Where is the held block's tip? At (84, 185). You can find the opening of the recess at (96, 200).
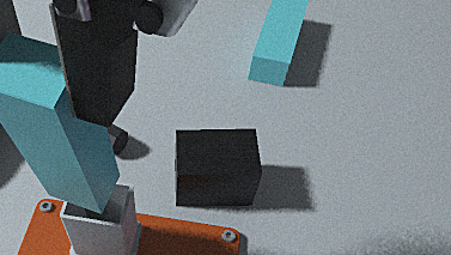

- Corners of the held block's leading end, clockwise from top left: (68, 158), (120, 175), (101, 214), (49, 195)
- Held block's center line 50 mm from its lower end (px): (39, 87)
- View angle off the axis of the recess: 36 degrees
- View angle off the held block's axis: 30 degrees
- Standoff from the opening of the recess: 12.4 mm
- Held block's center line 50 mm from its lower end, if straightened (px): (51, 61)
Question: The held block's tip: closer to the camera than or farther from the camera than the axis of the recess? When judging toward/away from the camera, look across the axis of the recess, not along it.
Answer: Closer
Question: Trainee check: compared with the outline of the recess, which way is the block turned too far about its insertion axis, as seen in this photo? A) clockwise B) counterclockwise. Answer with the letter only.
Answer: A
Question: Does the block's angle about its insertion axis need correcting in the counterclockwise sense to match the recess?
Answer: Yes.
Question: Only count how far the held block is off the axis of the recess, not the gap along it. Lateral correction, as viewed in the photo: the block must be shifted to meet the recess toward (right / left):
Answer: Right
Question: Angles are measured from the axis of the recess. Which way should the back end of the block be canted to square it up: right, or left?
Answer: It should be canted right.
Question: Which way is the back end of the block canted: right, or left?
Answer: It's canted left.
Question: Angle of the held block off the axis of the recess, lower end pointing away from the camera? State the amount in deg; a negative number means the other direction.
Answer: +8
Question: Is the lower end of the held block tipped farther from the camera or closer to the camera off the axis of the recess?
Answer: Farther
